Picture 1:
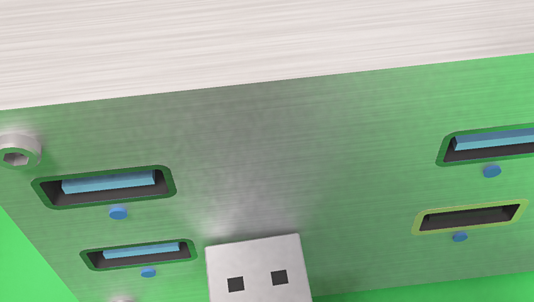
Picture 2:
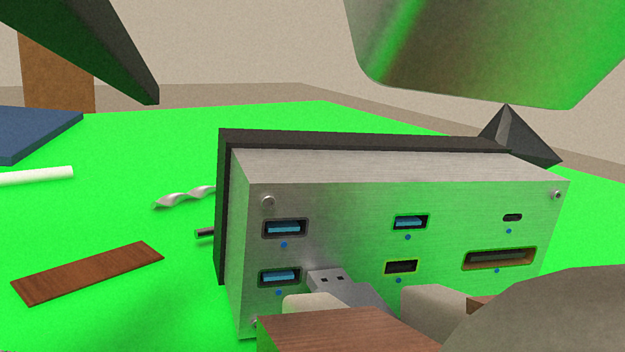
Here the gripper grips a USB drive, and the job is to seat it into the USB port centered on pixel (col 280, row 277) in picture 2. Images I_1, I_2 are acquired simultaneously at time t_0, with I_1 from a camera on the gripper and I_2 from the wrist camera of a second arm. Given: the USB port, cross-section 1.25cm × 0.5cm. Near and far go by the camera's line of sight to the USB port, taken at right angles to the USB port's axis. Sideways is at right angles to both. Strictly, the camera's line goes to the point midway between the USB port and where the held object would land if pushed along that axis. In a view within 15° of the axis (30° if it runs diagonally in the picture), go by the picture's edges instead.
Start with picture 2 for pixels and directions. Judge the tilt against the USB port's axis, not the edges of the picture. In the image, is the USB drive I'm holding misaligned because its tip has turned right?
No
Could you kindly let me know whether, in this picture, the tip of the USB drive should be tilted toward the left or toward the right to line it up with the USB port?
The tip should be tilted toward the right.
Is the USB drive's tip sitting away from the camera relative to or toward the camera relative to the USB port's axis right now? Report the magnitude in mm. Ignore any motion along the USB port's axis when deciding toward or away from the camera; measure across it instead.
8 mm away
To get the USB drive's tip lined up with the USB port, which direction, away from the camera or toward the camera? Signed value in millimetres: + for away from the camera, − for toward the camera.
-8
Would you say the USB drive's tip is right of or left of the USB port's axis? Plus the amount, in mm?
12 mm right
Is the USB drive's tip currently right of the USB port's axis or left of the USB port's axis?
right
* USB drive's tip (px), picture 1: [252, 246]
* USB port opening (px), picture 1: [140, 255]
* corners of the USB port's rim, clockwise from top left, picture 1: [85, 252], [186, 240], [191, 257], [96, 268]
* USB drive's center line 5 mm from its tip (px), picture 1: [257, 282]
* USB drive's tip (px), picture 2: [324, 275]
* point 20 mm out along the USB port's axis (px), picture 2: [299, 319]
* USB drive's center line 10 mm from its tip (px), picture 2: [337, 293]
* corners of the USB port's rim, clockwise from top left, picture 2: [260, 271], [300, 268], [298, 282], [259, 286]
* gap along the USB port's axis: 0 mm
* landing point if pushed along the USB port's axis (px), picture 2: [323, 274]
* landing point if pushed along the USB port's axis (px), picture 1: [252, 243]
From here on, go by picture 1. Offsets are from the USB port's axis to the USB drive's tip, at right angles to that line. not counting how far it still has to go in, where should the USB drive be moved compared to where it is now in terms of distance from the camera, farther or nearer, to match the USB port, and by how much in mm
farther, 1 mm
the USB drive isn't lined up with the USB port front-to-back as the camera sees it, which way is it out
forward, toward the camera
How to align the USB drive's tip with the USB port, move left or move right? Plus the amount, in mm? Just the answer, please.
14 mm left
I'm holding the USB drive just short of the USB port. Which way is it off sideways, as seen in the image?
Right.
